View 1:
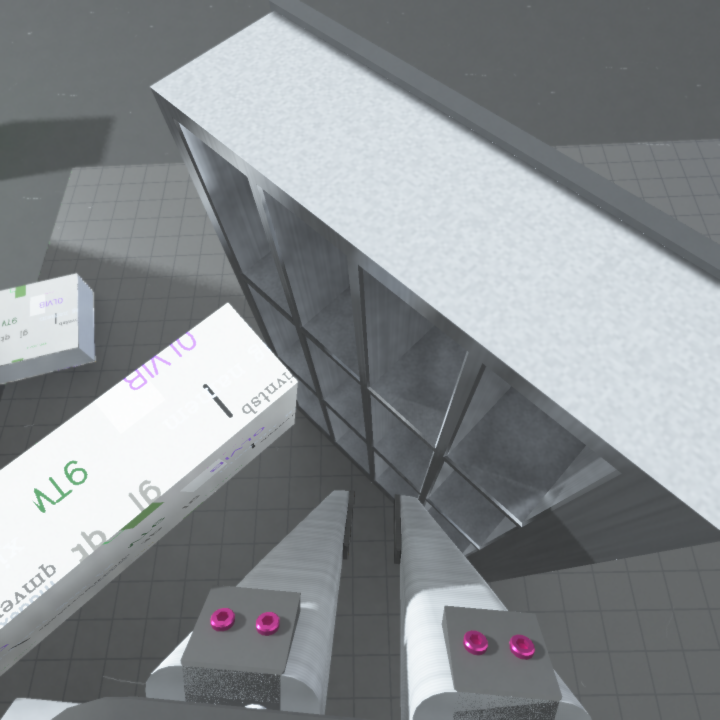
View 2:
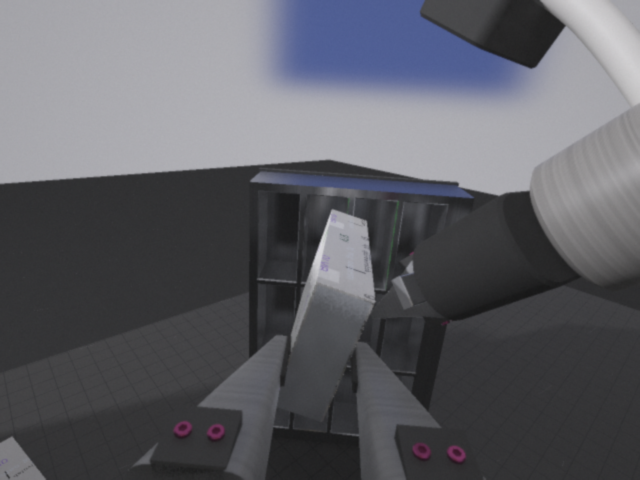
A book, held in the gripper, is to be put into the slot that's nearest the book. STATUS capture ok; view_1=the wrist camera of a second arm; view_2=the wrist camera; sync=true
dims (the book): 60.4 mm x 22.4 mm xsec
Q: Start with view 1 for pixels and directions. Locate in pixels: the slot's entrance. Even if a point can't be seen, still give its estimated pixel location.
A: (317, 300)

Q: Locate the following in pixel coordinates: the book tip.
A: (268, 375)

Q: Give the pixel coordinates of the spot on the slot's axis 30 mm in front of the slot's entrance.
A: (234, 370)

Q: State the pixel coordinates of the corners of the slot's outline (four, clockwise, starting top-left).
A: (259, 187), (344, 255), (358, 379), (301, 327)

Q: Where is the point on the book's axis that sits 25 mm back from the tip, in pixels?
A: (190, 438)

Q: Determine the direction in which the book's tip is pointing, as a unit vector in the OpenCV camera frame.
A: [0.73, -0.62, 0.28]

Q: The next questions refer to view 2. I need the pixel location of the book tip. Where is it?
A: (333, 257)

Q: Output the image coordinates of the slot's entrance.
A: (324, 242)

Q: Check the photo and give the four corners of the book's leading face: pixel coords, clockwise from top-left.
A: (332, 209), (366, 220), (334, 302), (303, 291)

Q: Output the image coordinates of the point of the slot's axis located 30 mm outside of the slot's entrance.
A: (322, 258)

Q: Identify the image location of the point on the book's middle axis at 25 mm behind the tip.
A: (331, 273)

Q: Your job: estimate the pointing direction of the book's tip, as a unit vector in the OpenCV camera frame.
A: [0.11, -0.33, 0.94]

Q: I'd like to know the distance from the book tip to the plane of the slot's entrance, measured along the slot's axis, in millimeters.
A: 25

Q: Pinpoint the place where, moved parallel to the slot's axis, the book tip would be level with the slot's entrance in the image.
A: (333, 244)

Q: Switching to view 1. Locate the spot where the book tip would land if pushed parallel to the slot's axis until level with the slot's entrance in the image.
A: (335, 316)

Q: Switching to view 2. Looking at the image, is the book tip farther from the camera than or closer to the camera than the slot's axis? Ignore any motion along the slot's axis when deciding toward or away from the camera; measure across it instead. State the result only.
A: farther

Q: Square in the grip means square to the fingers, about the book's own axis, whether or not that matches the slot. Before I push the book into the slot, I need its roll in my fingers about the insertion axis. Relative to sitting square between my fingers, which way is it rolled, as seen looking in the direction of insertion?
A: Clockwise

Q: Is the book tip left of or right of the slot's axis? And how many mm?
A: 7 mm right

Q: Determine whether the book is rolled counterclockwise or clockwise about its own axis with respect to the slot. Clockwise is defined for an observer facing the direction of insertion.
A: clockwise

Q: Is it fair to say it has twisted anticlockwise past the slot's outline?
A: No

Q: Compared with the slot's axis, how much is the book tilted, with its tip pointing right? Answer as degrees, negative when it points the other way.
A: +2.2

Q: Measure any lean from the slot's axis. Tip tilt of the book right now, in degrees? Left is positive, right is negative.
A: -2.2°
